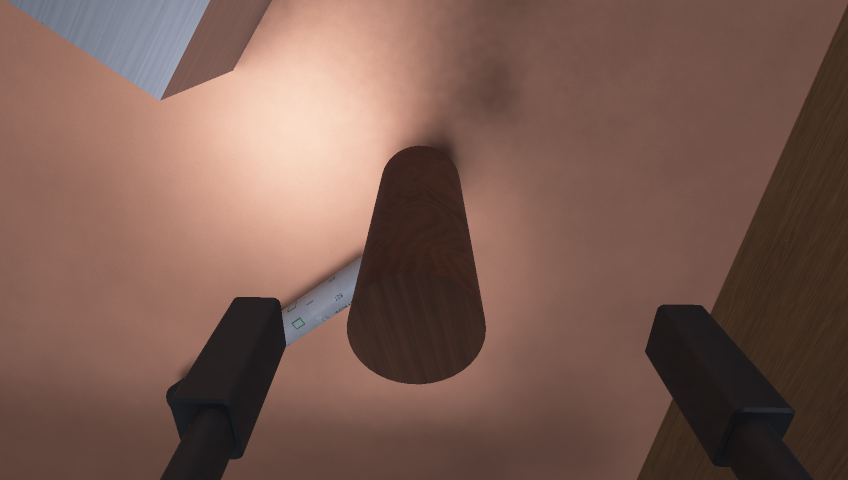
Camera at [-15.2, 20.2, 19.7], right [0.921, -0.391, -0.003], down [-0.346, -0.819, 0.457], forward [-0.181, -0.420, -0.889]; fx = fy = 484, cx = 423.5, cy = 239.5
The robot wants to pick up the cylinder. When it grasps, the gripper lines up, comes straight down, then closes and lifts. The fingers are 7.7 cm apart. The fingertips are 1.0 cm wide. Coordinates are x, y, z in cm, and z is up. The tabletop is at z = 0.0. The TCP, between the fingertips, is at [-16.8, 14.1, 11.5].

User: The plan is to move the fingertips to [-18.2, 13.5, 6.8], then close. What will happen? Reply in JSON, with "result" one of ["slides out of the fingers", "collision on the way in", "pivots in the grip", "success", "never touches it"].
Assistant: {"result": "success"}

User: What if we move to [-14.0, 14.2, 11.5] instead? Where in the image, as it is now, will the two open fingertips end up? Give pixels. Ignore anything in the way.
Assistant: [408, 274] and [794, 281]

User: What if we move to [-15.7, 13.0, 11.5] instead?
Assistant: [353, 343] and [710, 349]

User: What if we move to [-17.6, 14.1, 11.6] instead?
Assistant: [251, 336] and [613, 342]

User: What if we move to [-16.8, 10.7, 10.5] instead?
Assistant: [361, 396] and [658, 400]

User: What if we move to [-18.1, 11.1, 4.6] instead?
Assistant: [345, 279] and [554, 283]
